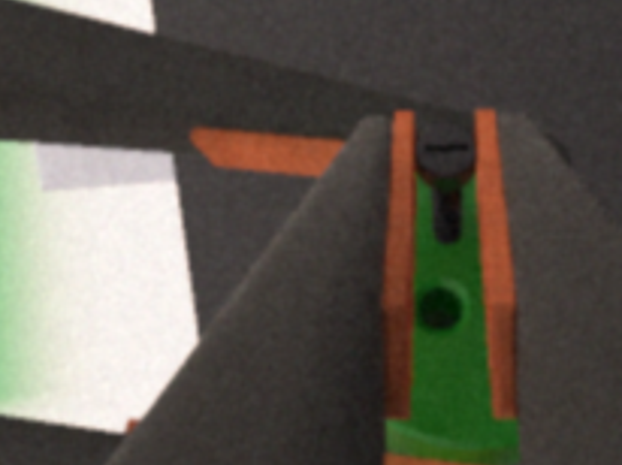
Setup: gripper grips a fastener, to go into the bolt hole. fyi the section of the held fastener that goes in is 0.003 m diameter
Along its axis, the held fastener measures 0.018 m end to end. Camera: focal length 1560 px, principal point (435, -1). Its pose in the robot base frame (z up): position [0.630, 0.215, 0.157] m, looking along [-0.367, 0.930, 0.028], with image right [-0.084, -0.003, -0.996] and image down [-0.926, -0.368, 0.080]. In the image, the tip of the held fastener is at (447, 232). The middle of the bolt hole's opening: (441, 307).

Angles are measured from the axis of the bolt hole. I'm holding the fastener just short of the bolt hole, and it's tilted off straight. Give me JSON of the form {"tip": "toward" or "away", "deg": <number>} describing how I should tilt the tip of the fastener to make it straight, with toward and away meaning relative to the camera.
{"tip": "away", "deg": 8}

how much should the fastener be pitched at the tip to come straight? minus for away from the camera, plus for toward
-8°

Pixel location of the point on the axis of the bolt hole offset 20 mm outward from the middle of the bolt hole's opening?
(446, 248)

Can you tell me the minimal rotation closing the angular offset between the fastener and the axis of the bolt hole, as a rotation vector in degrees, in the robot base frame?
[1, 1, -8]

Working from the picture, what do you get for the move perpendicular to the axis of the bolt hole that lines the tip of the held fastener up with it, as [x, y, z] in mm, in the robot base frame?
[-4.9, -5.3, 1.0]

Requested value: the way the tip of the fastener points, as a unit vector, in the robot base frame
[-0.81, 0.58, 0.05]

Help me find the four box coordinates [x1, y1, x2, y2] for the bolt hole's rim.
[419, 284, 463, 329]

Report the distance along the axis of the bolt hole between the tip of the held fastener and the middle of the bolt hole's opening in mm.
Can't tell exactly from nearly end-on: probably 0 to 6 mm. A look from the side would settle it.

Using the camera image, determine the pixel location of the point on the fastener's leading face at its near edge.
(446, 246)

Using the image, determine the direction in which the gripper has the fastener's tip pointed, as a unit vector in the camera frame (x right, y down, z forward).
[0.02, 0.54, 0.84]

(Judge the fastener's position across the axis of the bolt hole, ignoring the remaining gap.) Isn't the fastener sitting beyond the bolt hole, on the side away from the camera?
Yes

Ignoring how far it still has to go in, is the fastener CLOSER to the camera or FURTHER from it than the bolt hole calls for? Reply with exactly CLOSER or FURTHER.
FURTHER

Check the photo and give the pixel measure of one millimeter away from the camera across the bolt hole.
10.4

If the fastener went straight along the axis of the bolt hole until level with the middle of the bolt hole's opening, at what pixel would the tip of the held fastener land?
(447, 233)
